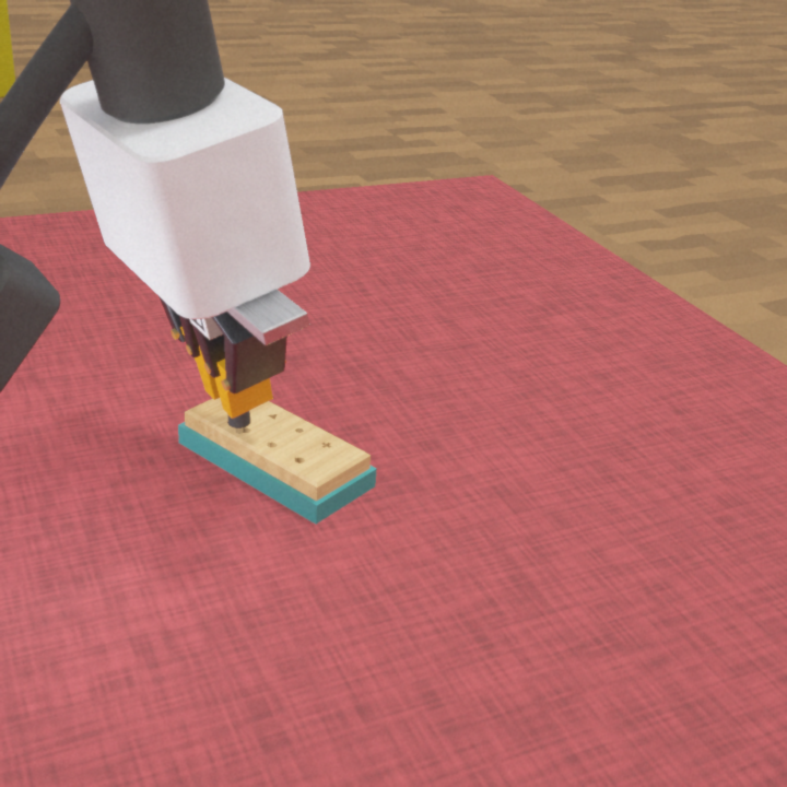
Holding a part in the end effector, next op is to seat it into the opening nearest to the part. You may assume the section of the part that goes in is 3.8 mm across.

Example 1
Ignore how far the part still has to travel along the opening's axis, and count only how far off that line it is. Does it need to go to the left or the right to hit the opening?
right
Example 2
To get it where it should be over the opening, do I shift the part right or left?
right
